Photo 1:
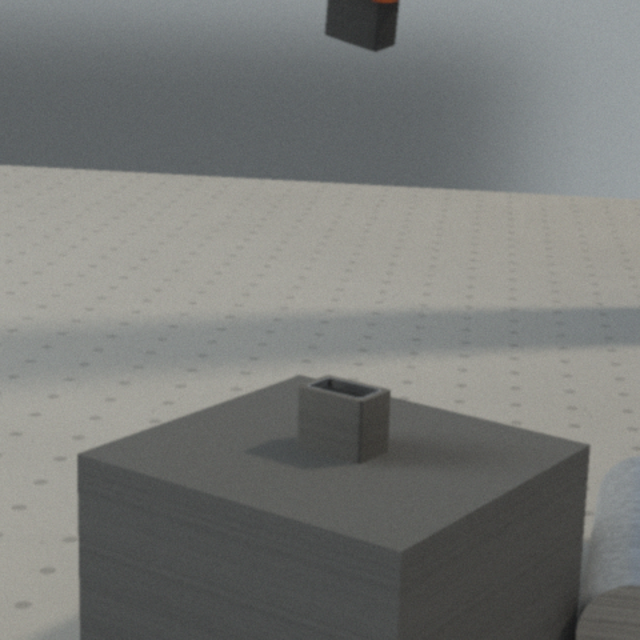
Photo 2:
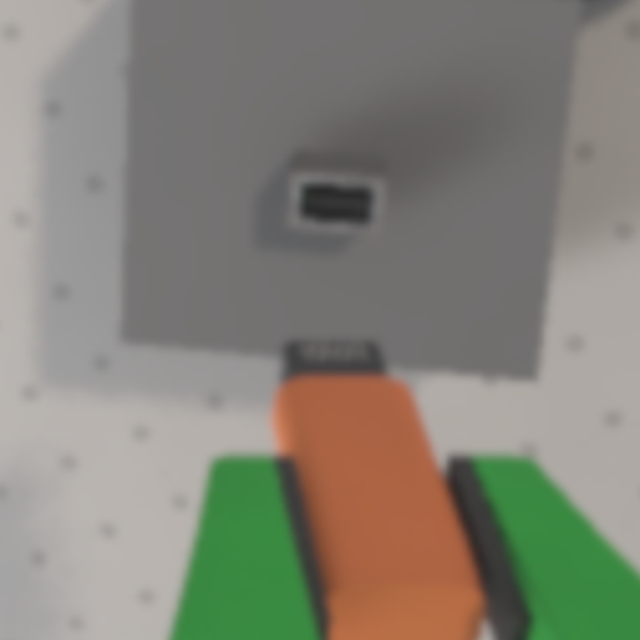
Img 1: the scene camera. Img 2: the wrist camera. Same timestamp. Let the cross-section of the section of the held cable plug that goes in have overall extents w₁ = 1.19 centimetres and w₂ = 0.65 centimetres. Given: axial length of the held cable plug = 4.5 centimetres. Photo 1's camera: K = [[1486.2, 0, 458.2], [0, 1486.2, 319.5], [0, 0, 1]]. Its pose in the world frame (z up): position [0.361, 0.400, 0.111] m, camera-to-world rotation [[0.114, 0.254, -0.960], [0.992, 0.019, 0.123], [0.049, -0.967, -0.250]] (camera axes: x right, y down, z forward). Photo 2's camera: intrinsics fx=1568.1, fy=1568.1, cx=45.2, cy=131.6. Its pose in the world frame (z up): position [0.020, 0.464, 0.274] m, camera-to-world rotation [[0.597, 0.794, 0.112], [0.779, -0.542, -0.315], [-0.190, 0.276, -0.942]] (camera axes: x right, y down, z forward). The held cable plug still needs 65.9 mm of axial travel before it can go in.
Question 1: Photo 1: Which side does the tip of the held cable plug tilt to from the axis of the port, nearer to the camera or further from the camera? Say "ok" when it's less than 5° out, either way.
further

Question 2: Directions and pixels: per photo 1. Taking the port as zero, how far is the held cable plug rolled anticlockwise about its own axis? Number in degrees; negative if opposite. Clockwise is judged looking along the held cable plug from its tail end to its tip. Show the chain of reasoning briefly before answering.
Across its tip, its midline runs from (333, 31) to (386, 49)
Matched to the port, that would run from (333, 31) to (386, 49)
So it's rolled about 0°
=> 0

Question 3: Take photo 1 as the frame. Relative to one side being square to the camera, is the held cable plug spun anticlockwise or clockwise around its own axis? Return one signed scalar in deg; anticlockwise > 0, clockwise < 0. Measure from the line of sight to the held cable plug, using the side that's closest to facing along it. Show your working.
Across its tip, its midline runs from (333, 31) to (386, 49)
Square to the camera, that would run from (327, 36) to (392, 43)
So it's rolled about 35° clockwise
=> -35
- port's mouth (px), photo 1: (344, 388)
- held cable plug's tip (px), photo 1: (359, 40)
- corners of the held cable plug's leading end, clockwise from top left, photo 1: (322, 35), (344, 28), (396, 45), (375, 52)
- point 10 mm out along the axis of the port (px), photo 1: (346, 337)
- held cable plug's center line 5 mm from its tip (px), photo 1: (362, 13)
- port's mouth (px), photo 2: (336, 203)
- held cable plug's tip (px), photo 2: (328, 362)
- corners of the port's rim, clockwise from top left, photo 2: (299, 181), (375, 186), (372, 226), (297, 220)
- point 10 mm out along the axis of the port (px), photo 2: (335, 224)
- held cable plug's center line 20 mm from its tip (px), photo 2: (357, 463)
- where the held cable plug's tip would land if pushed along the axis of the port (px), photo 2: (336, 195)
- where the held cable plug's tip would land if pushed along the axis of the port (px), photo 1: (348, 386)
